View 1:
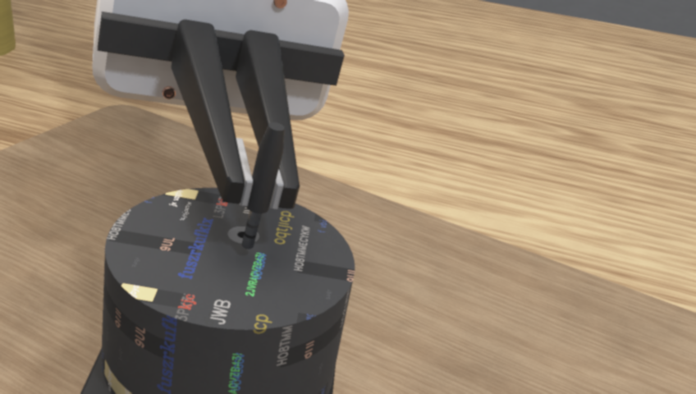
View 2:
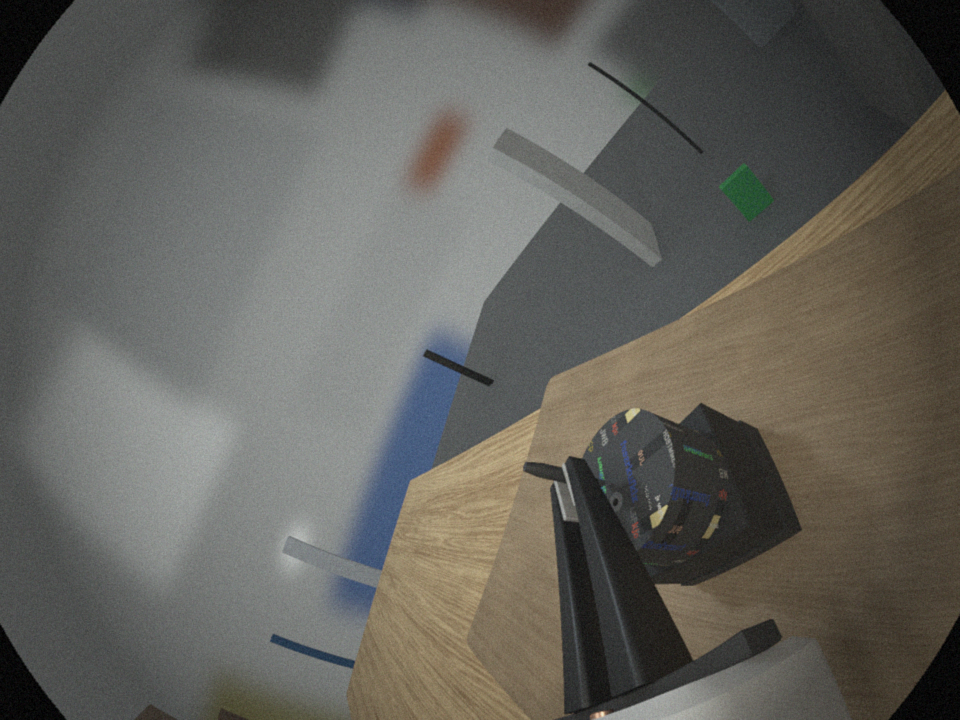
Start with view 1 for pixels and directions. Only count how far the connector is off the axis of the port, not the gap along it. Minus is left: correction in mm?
-1 mm
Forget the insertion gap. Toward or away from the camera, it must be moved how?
Away from the camera
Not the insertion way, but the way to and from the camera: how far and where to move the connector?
11 mm farther from the camera
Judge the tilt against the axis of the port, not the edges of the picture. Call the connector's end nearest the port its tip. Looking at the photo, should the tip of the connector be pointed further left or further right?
It should be pointed further right.
